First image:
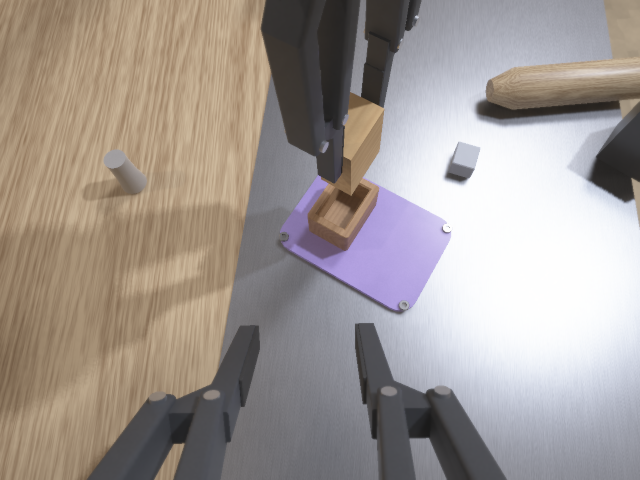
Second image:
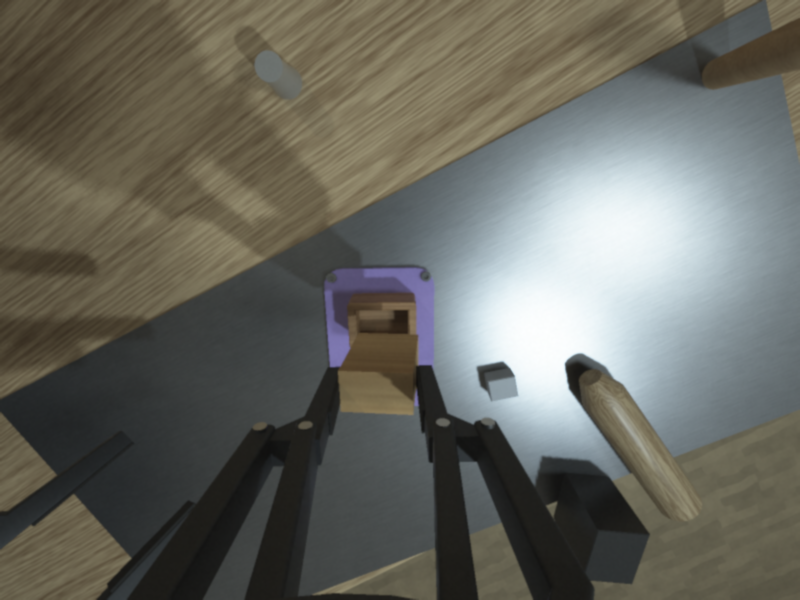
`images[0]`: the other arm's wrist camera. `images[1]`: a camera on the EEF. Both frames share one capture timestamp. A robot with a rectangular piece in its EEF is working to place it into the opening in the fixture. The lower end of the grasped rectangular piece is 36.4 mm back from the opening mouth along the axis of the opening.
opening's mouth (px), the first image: [343, 201]
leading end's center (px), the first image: [350, 165]
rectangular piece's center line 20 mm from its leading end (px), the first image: [350, 148]
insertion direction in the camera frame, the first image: [0.01, 0.36, 0.93]
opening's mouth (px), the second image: [382, 326]
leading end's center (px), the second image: [388, 351]
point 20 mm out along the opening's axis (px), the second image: [380, 338]
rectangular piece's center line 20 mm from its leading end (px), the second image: [383, 368]
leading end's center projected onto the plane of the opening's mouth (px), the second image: [390, 326]
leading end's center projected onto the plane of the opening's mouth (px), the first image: [348, 195]
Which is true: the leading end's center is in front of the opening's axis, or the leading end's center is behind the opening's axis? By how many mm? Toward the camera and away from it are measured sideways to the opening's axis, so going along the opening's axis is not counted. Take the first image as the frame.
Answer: 4.5 mm behind
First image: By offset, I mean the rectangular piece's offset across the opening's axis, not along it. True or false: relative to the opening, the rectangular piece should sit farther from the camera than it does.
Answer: False
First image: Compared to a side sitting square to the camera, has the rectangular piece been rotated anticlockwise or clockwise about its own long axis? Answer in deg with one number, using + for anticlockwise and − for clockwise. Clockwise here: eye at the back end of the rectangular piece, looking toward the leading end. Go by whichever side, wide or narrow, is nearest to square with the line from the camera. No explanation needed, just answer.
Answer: -31.1
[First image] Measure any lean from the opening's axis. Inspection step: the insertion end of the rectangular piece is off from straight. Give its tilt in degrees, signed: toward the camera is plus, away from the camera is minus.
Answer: -4.9°
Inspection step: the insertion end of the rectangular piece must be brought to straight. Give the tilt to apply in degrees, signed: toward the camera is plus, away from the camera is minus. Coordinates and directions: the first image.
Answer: 4.9°
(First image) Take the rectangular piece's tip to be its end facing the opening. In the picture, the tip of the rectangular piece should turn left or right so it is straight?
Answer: left
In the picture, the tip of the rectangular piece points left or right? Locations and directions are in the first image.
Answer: right
